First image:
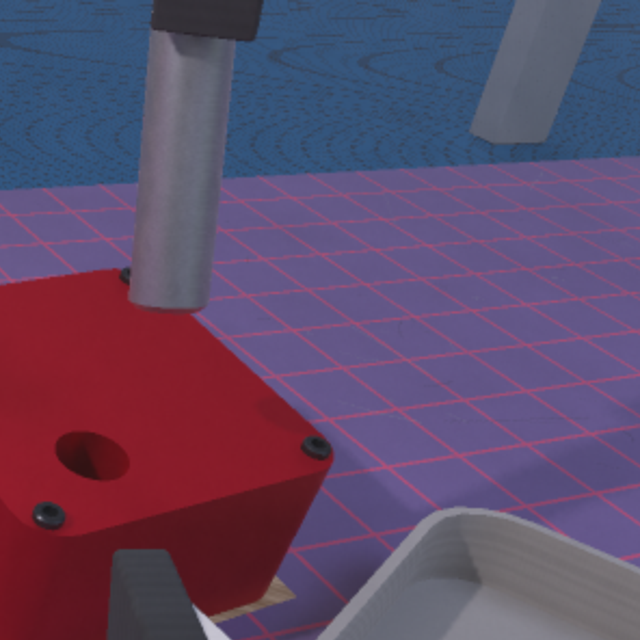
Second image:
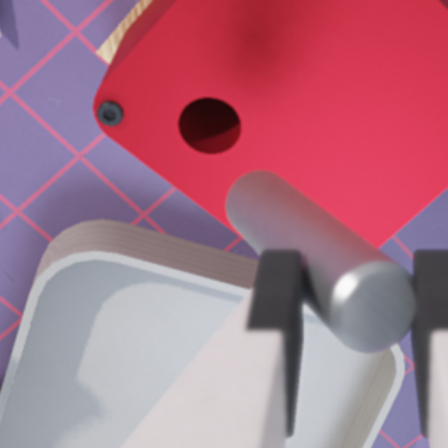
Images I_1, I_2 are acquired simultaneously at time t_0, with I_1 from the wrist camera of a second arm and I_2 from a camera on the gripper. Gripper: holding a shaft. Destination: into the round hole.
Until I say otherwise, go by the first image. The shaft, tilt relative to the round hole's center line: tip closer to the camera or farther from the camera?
Closer
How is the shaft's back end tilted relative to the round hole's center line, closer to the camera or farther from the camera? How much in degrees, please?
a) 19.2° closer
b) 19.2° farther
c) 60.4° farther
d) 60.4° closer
b
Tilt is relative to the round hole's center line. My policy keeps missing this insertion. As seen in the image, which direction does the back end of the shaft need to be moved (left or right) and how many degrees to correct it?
Right, 14.4 degrees
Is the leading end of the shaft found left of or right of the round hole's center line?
Right
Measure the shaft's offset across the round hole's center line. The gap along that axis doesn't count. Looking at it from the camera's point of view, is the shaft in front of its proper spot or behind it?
behind
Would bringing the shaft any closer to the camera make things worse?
No
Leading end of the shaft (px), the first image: (167, 308)
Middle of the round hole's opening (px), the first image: (92, 455)
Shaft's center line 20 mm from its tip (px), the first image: (178, 195)
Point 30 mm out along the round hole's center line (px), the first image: (137, 324)
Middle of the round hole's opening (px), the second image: (209, 126)
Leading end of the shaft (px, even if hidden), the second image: (257, 202)
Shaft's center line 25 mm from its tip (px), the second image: (294, 235)
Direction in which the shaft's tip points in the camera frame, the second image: [-0.37, -0.27, 0.89]
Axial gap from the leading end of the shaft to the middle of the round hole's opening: 28.1 mm
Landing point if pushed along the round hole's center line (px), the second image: (262, 142)
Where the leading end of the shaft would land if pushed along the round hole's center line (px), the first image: (124, 427)
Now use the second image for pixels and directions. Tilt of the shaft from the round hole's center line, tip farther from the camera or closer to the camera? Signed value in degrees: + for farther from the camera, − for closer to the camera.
18.1
